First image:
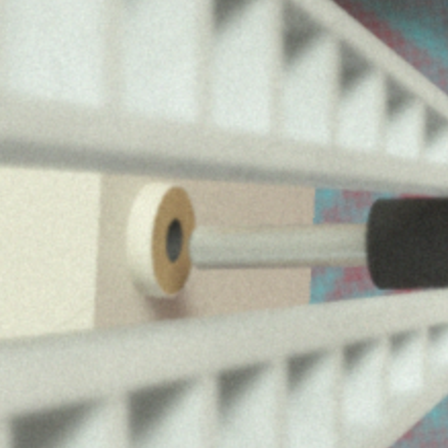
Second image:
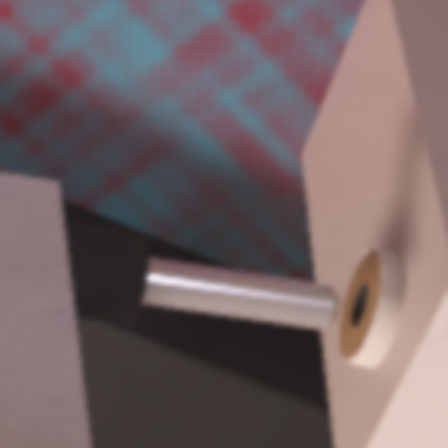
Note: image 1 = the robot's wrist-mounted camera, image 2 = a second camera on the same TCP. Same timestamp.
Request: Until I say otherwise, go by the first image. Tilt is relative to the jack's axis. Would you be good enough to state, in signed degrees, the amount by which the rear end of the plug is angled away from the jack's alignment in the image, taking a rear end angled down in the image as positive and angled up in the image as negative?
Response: -4°
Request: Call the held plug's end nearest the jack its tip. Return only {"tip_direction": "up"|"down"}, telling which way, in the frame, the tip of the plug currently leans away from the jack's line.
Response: {"tip_direction": "down"}
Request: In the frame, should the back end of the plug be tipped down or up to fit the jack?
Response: down
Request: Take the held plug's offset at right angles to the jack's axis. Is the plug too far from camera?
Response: No
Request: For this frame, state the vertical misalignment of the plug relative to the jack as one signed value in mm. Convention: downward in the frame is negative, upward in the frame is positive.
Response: -0.6 mm
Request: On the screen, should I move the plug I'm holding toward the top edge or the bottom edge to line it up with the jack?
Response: top
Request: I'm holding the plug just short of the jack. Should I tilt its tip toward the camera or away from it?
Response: Toward the camera.
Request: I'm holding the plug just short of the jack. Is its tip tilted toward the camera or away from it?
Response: Away from the camera.
